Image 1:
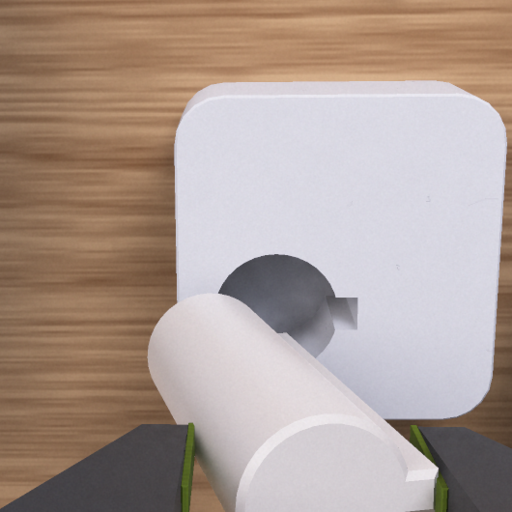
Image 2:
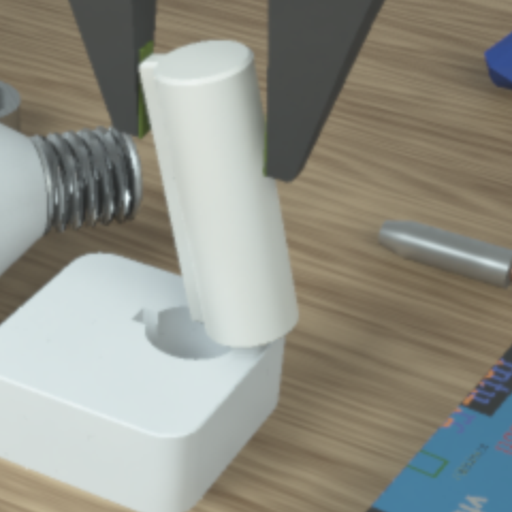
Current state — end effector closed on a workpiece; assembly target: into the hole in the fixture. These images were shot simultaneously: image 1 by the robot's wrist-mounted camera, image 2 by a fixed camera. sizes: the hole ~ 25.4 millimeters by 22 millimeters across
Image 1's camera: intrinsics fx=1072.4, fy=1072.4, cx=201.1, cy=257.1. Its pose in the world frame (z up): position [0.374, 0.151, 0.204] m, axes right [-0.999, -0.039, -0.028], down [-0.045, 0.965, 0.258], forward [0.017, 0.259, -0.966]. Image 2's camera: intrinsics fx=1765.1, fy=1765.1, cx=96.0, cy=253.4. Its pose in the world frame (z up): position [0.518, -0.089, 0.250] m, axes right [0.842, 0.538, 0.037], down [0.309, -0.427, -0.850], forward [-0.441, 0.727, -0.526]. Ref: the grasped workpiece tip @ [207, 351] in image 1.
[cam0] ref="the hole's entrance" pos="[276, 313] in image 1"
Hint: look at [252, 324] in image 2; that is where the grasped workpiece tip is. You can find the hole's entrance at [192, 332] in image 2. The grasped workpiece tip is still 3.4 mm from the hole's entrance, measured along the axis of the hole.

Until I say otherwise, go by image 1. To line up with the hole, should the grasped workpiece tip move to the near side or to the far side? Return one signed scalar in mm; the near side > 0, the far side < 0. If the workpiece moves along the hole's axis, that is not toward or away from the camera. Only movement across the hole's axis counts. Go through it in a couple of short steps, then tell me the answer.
Image 1: tip at [207, 351], hole at [276, 313]
Image 2: tip at [252, 324], hole at [192, 332]
Let g be the gap along the axis, d the offset away from image 1's camera, and s the offset to the right in image 1
s ≈ -12.3 mm
In image 1 it looks 5.1 mm out along the axis: 0.31 g + 0.95 d + 0.1 s = 5.1
In image 2 it looks 3.0 mm out along the axis: 0.83 g + 0.51 d + 0.22 s = 3.0
Solving: g = 3.5 mm, d = 5.5 mm
Final answer: 5.5
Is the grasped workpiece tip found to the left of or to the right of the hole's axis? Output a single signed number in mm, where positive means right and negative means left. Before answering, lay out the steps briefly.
Tip at [207, 351], hole at [276, 313]
Gap along the axis ≈ 3.4 mm
Pushed straight in, it lands at [207, 345]
Its miss has a component of 69.2 px left
Scale that way ≈ 5.62 px/mm
Offset = 69.2 / 5.62 = 12.3 mm
Final answer: -12.3
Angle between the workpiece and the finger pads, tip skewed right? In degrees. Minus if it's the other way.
-14
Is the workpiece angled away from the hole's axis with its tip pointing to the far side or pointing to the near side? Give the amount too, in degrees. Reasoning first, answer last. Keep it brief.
Tip at [207, 351]
50 mm back along its center line: [287, 454]
If it were straight, that would be at [198, 482]
The difference has a component of 21.9 px to the near side
At about 6.99 px/mm, that's 21.9 / 6.99 = 3.1 mm
Its back end leans asin(3.1 / 50) = 4° that way, so its tip points to the far side
Final answer: Far side, 4°
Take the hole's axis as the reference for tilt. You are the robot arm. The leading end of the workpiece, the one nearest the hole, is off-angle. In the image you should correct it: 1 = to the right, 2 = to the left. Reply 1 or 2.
1
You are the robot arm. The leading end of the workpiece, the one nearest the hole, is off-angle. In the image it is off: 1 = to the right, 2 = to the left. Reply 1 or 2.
2
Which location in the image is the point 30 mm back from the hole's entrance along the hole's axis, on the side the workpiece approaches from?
[283, 375]
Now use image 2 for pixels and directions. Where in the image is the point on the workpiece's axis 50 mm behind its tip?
[215, 128]
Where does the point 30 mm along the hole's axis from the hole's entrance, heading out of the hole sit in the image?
[201, 220]
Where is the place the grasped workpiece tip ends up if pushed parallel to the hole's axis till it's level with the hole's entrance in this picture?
[251, 336]
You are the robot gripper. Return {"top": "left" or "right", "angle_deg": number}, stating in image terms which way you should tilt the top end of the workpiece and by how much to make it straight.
{"top": "right", "angle_deg": 14}
